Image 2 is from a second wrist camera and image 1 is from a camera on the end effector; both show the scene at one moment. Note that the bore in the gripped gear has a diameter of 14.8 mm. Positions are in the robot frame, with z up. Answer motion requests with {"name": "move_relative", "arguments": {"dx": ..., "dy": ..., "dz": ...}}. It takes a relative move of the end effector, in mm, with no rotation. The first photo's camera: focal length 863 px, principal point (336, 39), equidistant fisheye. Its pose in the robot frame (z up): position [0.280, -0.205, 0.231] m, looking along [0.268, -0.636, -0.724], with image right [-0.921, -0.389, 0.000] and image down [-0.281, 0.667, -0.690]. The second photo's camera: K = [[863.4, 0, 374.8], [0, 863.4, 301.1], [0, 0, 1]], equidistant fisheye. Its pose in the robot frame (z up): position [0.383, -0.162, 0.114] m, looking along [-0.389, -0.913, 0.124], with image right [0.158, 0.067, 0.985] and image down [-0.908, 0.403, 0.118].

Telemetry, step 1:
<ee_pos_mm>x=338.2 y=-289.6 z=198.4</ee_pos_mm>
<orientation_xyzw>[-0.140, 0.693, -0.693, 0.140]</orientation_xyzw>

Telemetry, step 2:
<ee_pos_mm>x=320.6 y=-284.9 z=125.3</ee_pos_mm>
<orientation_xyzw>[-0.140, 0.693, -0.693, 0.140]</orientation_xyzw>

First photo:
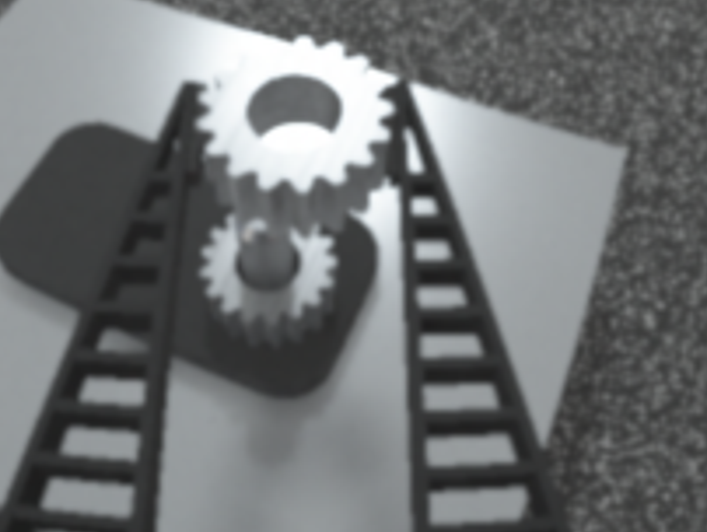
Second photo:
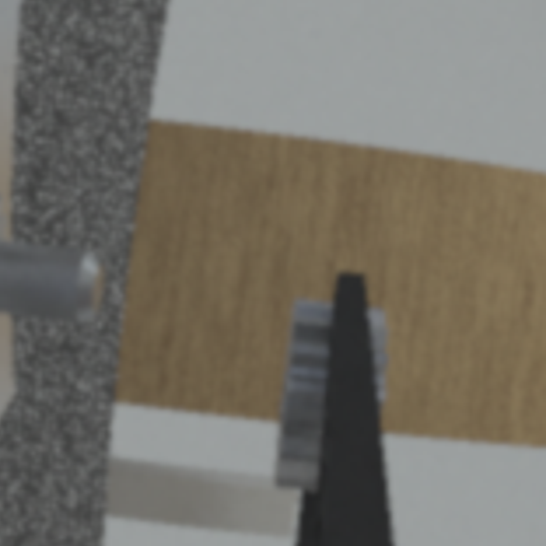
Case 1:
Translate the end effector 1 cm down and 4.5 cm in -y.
{"name": "move_relative", "arguments": {"dx": 0.0, "dy": -45.0, "dz": -10.0}}
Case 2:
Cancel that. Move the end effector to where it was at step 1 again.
{"name": "move_relative", "arguments": {"dx": 17.6, "dy": -4.7, "dz": 73.1}}
